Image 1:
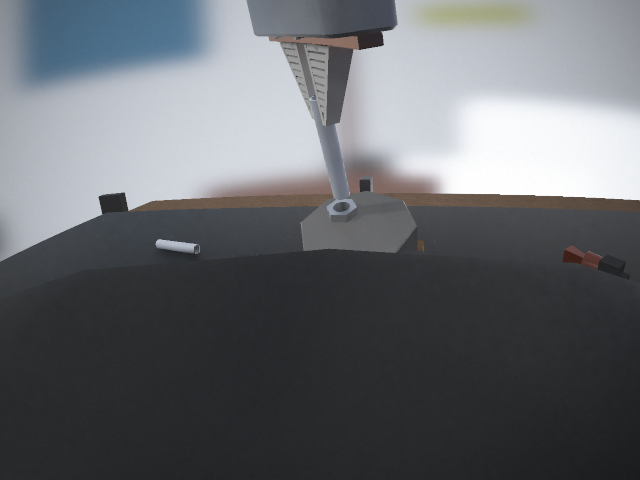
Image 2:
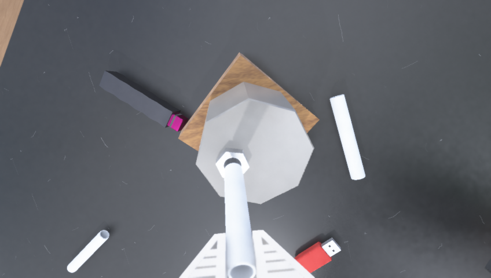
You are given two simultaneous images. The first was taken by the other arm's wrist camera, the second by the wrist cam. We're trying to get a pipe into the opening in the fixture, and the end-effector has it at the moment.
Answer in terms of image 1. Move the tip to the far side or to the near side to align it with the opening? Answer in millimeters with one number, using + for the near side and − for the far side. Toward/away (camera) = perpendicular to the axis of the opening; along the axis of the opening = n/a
0.2

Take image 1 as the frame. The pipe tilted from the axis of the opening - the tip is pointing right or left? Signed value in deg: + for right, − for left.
2

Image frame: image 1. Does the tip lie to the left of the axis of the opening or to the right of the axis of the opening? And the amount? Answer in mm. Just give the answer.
right, 1.6 mm

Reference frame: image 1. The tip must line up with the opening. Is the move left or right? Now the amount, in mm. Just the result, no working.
left, 1.6 mm

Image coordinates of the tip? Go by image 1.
(341, 194)

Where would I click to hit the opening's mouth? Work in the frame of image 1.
(341, 206)

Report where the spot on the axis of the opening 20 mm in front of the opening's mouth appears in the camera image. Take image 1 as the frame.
(336, 181)

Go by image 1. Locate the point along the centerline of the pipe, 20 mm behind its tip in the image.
(335, 169)

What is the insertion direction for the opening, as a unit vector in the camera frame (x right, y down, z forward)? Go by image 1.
[0.20, 0.76, 0.62]

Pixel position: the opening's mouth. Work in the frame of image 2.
(232, 165)

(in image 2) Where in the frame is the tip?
(233, 170)

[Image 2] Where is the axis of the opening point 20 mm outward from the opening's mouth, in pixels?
(233, 183)

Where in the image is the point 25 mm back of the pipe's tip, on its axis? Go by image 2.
(235, 197)

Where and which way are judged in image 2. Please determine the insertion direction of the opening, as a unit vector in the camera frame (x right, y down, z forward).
[-0.07, -0.40, 0.91]

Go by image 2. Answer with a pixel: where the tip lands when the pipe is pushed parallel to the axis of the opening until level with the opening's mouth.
(233, 163)

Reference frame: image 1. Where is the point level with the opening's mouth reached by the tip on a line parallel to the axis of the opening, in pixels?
(343, 206)

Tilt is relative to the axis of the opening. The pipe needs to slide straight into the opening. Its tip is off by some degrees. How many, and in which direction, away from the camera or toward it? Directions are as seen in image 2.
2 degrees, toward the camera.

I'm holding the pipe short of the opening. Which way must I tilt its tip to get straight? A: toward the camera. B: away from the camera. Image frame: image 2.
B
